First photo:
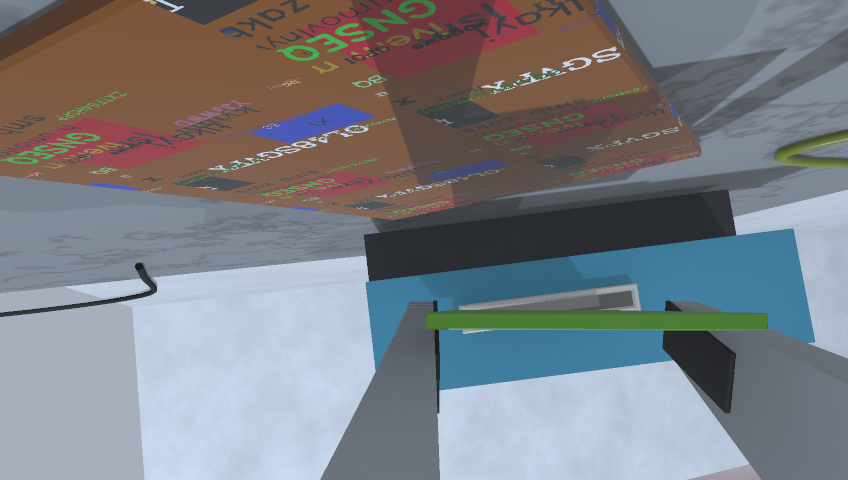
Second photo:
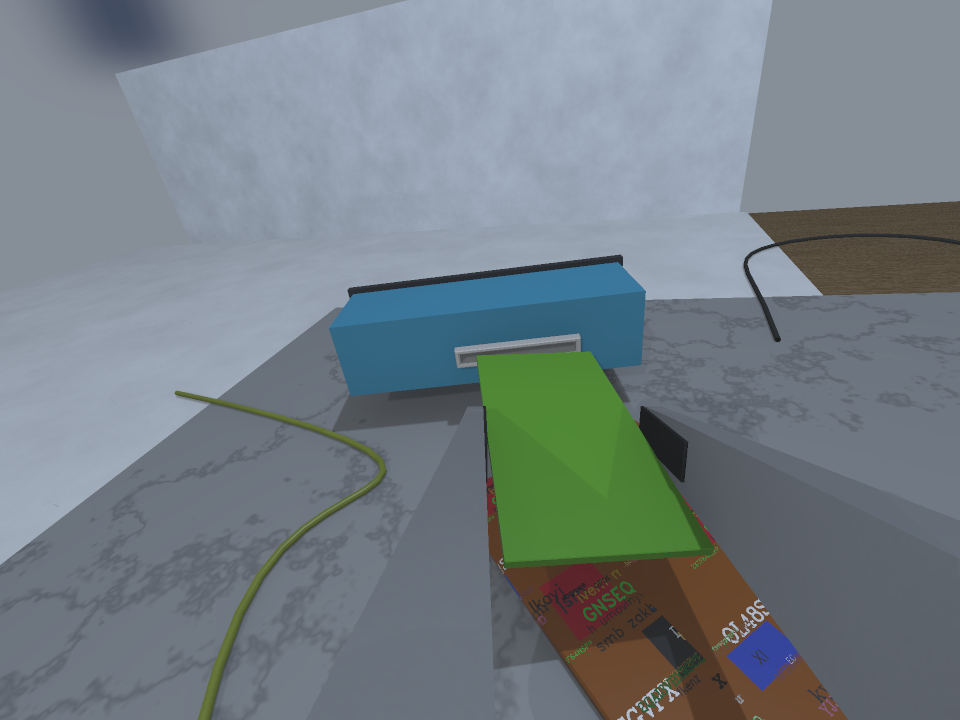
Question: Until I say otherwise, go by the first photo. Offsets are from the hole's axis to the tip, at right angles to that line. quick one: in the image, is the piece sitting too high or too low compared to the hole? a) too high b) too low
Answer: b

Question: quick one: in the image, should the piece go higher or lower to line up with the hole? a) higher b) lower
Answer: a

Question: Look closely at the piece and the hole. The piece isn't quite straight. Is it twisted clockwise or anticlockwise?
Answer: clockwise

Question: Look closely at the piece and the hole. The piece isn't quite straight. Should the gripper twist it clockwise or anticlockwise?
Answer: anticlockwise

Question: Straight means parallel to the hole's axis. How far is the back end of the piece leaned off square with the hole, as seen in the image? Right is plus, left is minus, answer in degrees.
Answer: -4°

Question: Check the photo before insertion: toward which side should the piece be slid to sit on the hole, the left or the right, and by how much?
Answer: The right, 6 mm
